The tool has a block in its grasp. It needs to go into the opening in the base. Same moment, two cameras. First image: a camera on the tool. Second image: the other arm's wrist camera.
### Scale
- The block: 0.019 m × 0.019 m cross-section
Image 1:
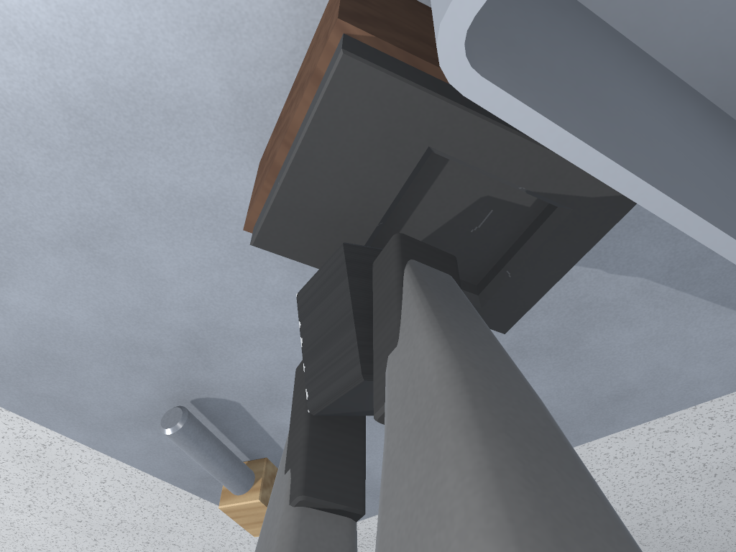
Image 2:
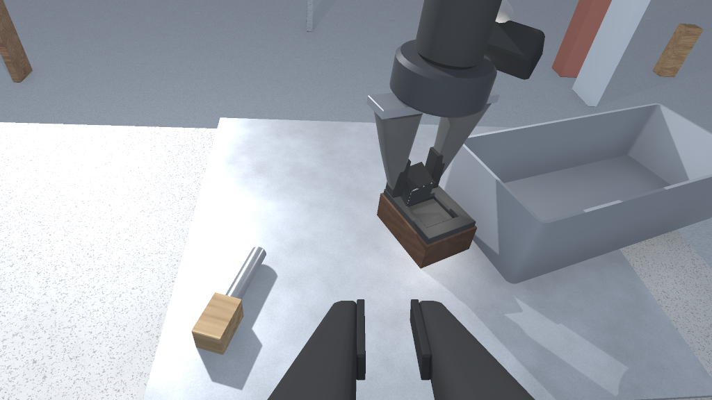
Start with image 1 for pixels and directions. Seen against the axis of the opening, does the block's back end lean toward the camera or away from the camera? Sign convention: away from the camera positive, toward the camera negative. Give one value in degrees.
19

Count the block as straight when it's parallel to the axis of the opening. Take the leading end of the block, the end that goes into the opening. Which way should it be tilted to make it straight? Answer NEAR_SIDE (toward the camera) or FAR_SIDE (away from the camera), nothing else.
FAR_SIDE

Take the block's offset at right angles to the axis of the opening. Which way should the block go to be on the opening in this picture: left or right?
right

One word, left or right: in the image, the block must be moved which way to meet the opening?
right

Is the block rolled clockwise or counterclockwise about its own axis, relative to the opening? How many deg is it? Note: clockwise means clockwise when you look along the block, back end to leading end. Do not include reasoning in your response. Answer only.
Clockwise, 3°

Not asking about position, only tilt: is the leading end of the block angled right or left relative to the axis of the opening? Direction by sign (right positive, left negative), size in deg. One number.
-8

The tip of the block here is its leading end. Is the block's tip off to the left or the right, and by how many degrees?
The left, 8°
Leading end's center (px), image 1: [364, 273]
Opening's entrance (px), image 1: [458, 237]
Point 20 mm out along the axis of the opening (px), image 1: [468, 316]
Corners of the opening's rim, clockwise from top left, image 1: [432, 157], [559, 212], [479, 301], [364, 259]
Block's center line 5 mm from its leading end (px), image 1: [368, 298]
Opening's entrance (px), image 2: [431, 209]
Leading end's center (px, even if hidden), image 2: [411, 192]
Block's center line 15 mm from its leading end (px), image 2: [414, 182]
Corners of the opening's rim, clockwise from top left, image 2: [406, 203], [434, 194], [455, 215], [427, 225]
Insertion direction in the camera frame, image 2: [-0.10, 0.75, 0.66]
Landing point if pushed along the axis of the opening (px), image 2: [409, 200]
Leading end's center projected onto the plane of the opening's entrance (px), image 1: [365, 243]
